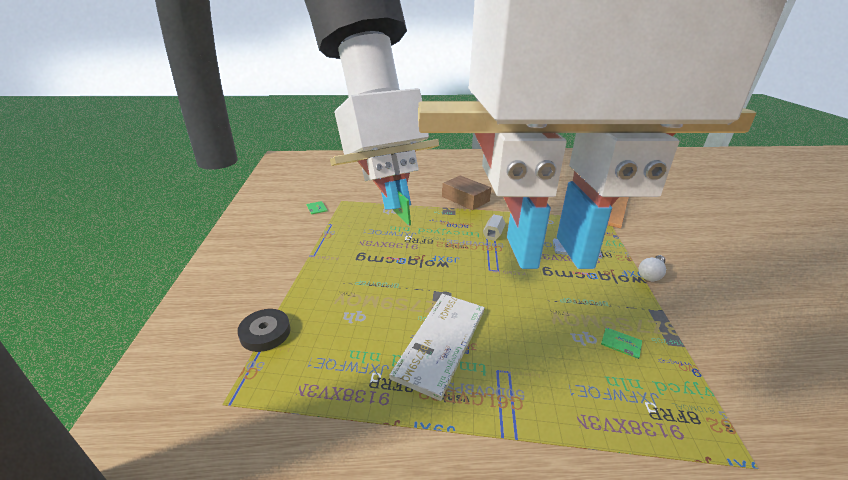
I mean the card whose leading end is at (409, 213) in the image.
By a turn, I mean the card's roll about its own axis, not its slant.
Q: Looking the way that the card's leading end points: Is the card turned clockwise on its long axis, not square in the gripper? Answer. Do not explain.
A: Yes
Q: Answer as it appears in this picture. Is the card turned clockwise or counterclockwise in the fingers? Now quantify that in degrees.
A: Counterclockwise, 6 deg
